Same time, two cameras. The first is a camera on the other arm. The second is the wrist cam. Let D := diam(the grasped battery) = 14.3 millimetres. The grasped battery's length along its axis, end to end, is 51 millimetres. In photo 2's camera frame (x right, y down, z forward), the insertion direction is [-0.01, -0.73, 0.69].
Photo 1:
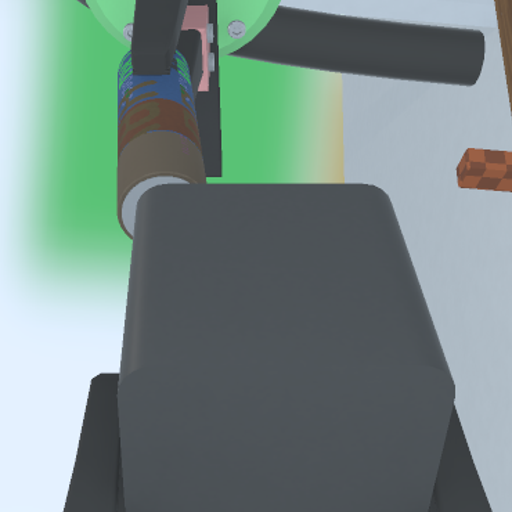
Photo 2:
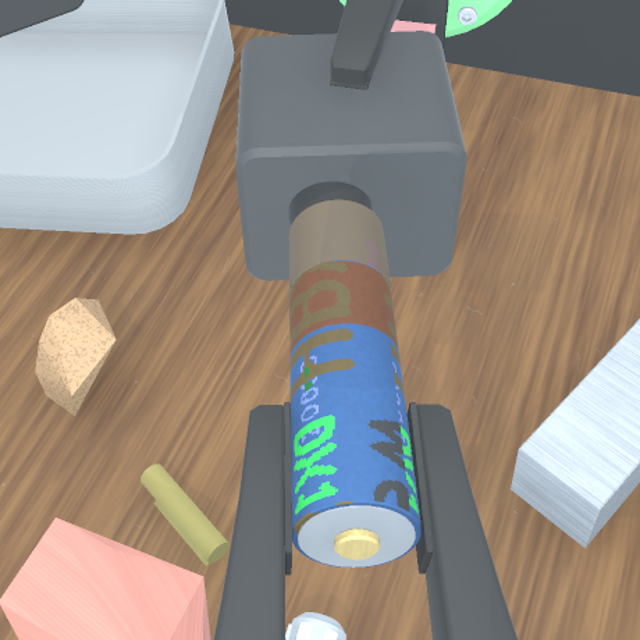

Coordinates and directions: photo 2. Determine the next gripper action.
Tilt the grasped battery's tail end 4° away from the camera, pivoting on its tip. Shift the grasped battery 0.7 mm left and 11.4 mm away from the camera. Then slide it straight in.
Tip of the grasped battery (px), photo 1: (164, 212)
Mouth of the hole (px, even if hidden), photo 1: (244, 277)
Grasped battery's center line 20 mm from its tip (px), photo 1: (159, 148)
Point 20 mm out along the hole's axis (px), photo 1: (237, 198)
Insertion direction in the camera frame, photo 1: [0.00, 0.56, -0.83]
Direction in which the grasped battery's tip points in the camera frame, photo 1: [0.07, 0.56, -0.83]
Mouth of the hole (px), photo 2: (330, 213)
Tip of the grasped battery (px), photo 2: (336, 234)
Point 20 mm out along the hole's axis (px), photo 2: (335, 301)
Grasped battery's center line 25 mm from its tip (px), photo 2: (344, 362)
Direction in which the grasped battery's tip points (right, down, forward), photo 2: [-0.01, -0.68, 0.73]
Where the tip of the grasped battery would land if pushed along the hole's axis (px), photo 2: (331, 163)
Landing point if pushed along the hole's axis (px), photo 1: (160, 279)
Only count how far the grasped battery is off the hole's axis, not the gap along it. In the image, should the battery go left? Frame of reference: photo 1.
No
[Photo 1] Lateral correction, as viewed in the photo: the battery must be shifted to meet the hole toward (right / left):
Right
